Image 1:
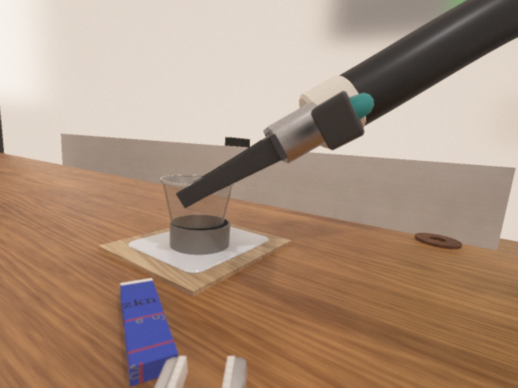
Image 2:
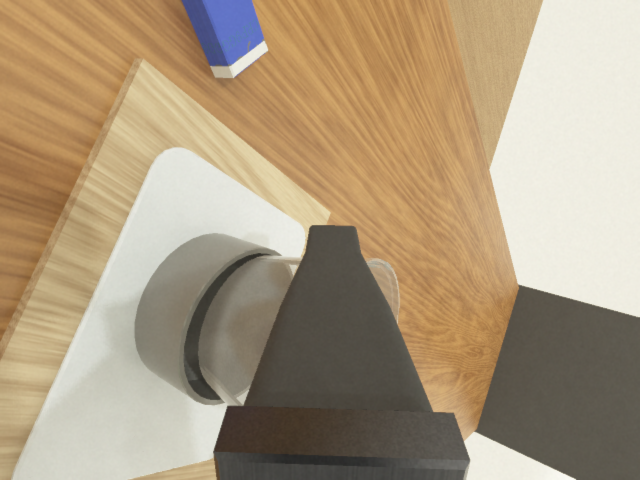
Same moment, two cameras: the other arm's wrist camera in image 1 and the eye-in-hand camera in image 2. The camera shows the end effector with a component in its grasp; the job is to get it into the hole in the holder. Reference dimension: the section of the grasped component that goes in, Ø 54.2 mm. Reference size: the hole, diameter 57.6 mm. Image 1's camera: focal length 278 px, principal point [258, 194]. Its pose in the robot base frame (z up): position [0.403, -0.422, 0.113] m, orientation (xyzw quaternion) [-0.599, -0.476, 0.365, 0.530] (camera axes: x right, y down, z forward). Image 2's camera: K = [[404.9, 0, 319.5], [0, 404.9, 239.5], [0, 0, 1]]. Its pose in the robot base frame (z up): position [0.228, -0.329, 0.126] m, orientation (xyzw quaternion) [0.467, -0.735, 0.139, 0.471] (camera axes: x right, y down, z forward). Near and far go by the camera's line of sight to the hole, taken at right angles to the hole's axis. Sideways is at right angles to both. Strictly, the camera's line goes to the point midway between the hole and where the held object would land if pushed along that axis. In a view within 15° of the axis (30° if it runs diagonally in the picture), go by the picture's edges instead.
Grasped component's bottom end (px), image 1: [197, 220]
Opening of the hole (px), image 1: [200, 221]
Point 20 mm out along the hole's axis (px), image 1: [201, 203]
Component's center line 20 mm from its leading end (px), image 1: [198, 201]
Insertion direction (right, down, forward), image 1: [-0.07, 0.98, 0.17]
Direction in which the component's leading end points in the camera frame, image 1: [-0.07, 0.98, 0.17]
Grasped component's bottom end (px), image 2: [254, 323]
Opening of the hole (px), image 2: [246, 326]
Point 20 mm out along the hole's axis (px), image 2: [287, 345]
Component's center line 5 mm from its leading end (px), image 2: [264, 327]
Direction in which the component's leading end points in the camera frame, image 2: [-0.82, -0.24, 0.52]
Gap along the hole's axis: 1.0 mm
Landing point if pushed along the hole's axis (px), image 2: [252, 322]
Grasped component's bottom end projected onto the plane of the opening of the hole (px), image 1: [197, 221]

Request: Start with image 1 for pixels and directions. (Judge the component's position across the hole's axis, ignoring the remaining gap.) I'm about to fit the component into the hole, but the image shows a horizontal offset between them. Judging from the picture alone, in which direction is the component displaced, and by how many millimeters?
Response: Left, 3.3 mm.

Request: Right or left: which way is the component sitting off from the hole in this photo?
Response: left

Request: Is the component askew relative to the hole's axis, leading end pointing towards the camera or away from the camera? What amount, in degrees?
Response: 0°

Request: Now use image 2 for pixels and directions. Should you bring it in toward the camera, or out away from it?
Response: In toward the camera

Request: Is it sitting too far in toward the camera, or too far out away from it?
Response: Too far out away from it
